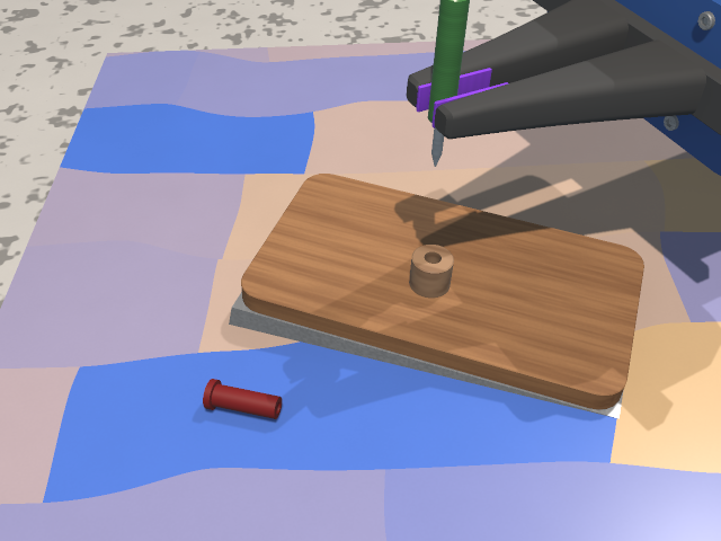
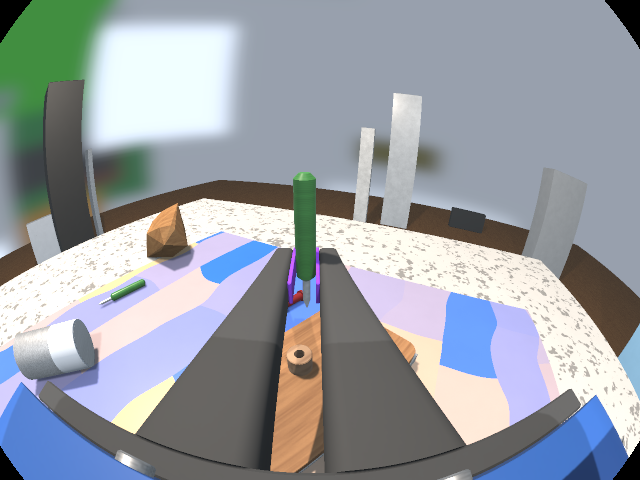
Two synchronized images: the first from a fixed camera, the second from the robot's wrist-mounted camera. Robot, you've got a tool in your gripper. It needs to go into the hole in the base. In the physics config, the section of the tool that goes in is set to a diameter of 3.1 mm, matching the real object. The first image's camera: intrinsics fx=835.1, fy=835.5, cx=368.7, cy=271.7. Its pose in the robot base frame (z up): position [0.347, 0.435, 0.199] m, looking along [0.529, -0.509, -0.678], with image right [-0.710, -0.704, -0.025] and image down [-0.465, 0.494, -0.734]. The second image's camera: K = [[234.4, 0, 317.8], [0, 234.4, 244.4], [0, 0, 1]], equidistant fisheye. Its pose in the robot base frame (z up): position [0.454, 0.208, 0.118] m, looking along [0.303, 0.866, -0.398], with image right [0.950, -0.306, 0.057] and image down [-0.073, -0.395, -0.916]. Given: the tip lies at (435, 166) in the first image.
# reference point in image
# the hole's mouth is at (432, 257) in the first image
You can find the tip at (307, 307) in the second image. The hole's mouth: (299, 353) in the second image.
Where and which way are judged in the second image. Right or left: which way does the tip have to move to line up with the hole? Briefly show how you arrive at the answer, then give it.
Tip at (307, 307), hole at (299, 353)
Gap along the axis ≈ 32.4 mm
Pushed straight in, it lands at (308, 354)
Its miss has a component of 9.3 px right
Scale that way ≈ 1.97 px/mm
Offset = 9.3 / 1.97 = 4.7 mm
Answer: left
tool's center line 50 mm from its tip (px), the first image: (454, 5)
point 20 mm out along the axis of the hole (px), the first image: (439, 208)
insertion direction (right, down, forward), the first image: [-0.04, 0.72, 0.69]
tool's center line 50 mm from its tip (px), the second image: (304, 186)
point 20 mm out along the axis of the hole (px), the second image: (297, 327)
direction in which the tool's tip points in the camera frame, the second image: [-0.01, 0.90, 0.44]
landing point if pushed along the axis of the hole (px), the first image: (425, 248)
